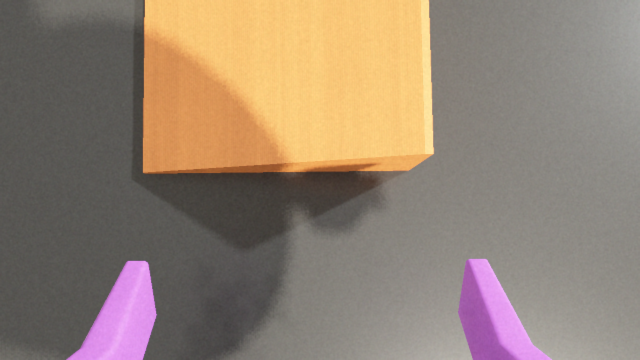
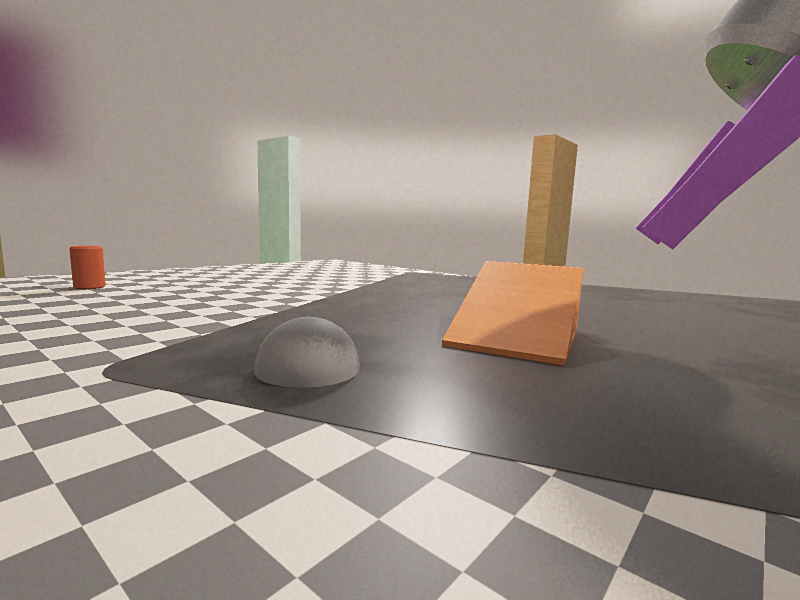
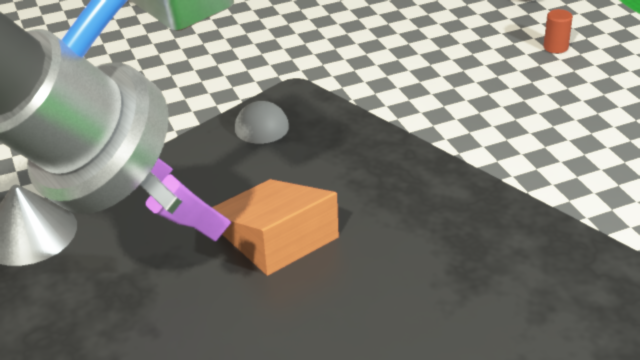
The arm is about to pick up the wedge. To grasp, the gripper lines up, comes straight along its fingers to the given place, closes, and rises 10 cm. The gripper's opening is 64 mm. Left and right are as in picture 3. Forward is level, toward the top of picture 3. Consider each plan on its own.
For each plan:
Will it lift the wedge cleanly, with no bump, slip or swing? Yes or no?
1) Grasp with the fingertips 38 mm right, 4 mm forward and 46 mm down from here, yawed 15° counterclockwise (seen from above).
No
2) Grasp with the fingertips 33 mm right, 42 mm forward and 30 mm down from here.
No
